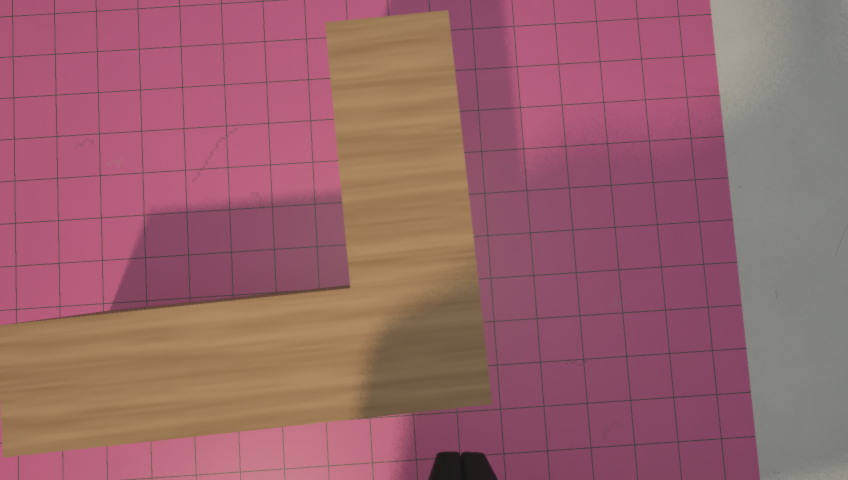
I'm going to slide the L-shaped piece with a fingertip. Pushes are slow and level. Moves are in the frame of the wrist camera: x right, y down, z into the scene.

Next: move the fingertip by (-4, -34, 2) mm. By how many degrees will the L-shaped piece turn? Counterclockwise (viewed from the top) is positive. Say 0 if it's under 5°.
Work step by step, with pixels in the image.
The push goes from (460, 460) to (444, 317).
In the image, it goes mostly up.
The center of mass is at (320, 281).
The push's line passes right of the center of mass.
Pushing up, right of the center of mass, turns it counterclockwise.
Answer: 15
